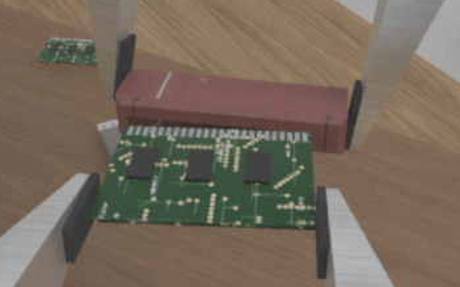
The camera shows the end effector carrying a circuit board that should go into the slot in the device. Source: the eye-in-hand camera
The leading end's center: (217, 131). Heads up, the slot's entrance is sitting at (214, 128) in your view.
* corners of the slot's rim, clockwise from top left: (126, 116), (304, 133), (303, 141), (127, 124)
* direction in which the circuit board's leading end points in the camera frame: [0.02, -0.45, 0.89]
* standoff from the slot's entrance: 7.0 mm
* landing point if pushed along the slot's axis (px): (222, 115)
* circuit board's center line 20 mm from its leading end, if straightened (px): (201, 182)

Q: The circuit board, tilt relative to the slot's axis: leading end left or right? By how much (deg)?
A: 5° left

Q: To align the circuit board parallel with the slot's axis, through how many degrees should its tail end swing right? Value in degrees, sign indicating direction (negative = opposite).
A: -5

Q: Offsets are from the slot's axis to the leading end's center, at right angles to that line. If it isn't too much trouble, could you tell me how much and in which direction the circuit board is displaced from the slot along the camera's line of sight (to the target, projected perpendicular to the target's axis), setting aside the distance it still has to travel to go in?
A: 5.2 mm toward the camera

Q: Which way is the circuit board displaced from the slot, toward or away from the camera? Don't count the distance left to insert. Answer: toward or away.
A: toward
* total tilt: 6°
